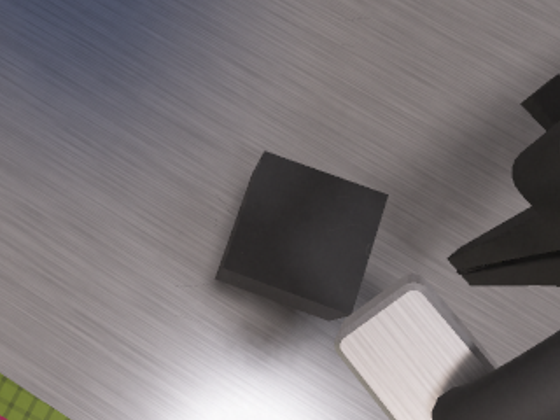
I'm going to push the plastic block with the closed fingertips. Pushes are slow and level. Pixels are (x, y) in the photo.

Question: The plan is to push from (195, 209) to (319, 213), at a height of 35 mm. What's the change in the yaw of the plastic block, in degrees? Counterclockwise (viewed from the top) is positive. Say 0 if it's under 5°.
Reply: -25
